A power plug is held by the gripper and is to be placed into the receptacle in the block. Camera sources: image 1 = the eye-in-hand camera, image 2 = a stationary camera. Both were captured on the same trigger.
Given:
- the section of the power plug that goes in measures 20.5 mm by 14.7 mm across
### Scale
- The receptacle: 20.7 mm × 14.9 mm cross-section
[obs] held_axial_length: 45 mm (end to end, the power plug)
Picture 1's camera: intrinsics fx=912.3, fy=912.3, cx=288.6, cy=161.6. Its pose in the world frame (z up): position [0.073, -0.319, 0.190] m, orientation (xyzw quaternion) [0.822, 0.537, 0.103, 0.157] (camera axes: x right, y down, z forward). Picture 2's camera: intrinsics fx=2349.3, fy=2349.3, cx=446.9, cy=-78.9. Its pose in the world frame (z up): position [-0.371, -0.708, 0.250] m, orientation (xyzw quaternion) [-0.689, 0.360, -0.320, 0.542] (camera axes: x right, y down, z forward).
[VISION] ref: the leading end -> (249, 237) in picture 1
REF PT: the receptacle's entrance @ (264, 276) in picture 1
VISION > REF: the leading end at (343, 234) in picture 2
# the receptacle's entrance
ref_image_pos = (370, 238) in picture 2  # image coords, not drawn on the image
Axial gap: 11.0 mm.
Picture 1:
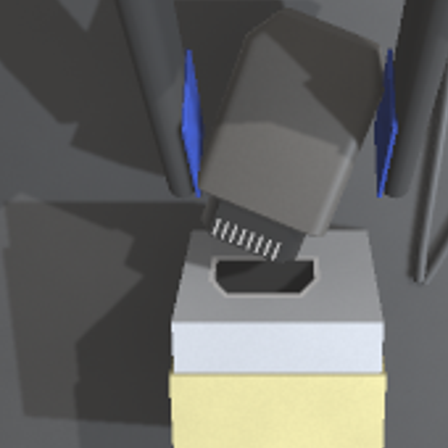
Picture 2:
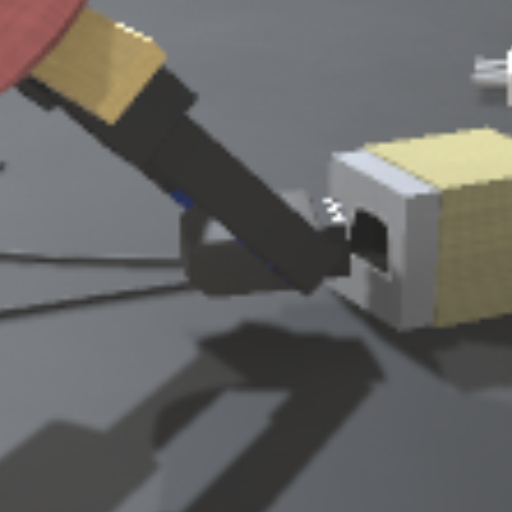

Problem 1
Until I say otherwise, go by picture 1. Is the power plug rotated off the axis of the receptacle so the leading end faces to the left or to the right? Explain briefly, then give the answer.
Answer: Leading end at (249, 237)
30 mm back along its center line: (303, 99)
If it were straight, that would be at (246, 93)
The difference has a component of 56.3 px to the right
At about 5.29 px/mm, that's 56.3 / 5.29 = 10.6 mm
Its back end leans asin(10.6 / 30) = 21° that way, so its leading end points to the left
Final answer: Left
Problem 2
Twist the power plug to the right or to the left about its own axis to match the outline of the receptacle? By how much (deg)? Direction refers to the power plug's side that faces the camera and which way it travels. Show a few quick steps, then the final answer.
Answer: Across its leading end, its midline runs from (202, 217) to (296, 257)
Matched to the receptacle, that would run from (200, 220) to (297, 253)
So it's rolled about 10° to the left
Final answer: Right, 10°
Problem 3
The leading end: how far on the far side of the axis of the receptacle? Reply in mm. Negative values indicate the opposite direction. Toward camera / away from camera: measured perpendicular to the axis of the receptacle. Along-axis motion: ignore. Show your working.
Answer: Picture 1: leading end at (249, 237), receptacle at (264, 276)
Picture 2: leading end at (343, 234), receptacle at (370, 238)
Let g be the gap along the axis, d the offset away from picture 1's camera, and s the offset to the right in picture 1
s ≈ -2.9 mm
In picture 1 it looks 7.8 mm out along the axis: 0.88 g + 0.48 d = 7.8
In picture 2 it looks -2.5 mm across the axis (down is positive): 0.93 d - 0.36 s = -2.5
Solving: g = 10.9 mm, d = -3.8 mm
Final answer: -3.8
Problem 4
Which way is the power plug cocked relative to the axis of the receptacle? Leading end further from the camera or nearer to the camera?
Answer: Nearer
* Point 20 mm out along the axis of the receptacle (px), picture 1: (263, 187)
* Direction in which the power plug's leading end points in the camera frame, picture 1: [-0.35, 0.89, 0.27]
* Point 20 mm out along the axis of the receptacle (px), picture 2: (309, 249)
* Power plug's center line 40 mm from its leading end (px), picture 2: (200, 249)
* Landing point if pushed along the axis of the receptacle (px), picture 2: (376, 228)
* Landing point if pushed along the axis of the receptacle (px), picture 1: (250, 285)
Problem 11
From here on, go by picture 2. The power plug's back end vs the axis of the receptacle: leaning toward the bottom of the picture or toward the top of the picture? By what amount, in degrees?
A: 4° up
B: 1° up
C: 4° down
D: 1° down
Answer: A
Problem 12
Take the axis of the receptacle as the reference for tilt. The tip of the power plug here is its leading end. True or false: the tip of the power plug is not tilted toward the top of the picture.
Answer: True
